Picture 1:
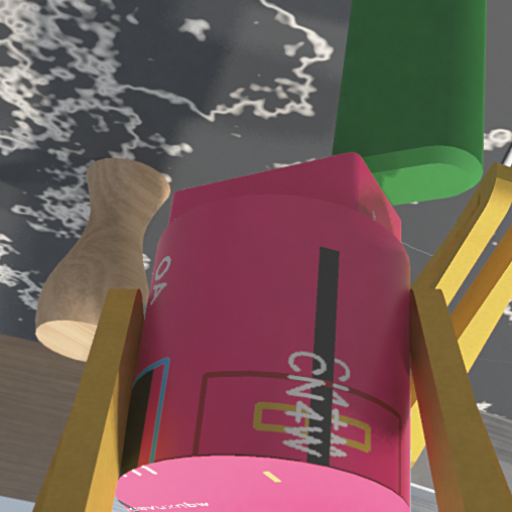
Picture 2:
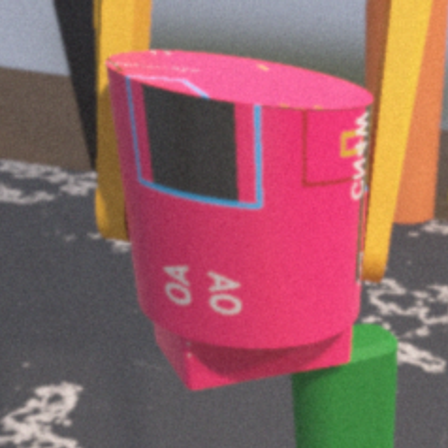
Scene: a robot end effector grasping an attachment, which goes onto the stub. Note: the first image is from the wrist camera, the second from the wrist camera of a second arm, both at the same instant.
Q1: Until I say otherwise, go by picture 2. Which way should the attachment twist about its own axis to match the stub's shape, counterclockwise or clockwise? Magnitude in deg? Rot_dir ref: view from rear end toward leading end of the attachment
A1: 0°
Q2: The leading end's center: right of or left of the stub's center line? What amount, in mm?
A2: Left, 16.7 mm
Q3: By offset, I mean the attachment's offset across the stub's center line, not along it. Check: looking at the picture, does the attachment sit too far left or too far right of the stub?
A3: Too far left
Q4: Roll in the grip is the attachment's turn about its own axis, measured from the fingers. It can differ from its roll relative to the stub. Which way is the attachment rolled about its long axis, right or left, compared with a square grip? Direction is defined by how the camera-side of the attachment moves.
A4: Right
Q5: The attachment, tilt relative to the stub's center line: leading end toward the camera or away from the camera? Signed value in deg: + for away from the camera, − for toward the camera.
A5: -2
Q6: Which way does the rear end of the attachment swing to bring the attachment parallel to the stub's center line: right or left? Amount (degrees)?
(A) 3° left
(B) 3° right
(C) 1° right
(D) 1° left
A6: A
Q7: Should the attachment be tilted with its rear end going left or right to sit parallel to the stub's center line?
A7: Left
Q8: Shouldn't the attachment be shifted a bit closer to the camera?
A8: No
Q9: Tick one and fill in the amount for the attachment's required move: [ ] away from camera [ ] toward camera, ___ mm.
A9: Away from camera, 6.3 mm
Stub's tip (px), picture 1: [402, 186]
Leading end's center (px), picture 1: [287, 207]
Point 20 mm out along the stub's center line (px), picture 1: [393, 311]
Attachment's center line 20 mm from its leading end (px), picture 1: [277, 326]
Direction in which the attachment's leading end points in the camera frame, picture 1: [0.08, -0.82, 0.56]
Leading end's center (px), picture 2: [255, 351]
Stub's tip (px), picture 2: [345, 339]
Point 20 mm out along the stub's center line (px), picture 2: [344, 241]
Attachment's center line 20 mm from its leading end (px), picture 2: [252, 245]
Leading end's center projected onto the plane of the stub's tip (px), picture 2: [256, 356]
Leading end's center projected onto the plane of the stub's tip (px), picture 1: [288, 200]
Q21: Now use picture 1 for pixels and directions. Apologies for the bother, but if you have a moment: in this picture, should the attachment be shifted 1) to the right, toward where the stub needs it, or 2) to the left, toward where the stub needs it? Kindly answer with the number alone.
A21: 1
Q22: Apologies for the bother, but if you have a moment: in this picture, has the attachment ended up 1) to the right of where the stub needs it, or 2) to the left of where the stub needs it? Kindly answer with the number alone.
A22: 2
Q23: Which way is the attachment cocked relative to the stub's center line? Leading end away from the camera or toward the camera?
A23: Away
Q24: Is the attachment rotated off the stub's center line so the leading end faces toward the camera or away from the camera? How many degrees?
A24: Away, 2°
